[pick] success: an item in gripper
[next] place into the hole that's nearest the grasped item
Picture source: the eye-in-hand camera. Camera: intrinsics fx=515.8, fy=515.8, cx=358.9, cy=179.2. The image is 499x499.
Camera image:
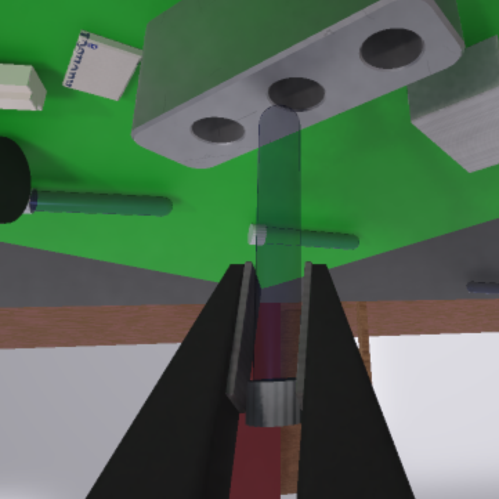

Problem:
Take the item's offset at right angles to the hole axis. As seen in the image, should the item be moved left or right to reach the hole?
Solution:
Right

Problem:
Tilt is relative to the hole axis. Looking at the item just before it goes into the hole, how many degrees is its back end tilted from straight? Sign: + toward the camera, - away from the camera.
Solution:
-8.0°

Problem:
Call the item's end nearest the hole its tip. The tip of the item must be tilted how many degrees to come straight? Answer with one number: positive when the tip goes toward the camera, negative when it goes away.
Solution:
-8.0°

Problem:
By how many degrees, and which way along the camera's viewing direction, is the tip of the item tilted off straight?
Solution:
8.0° toward the camera
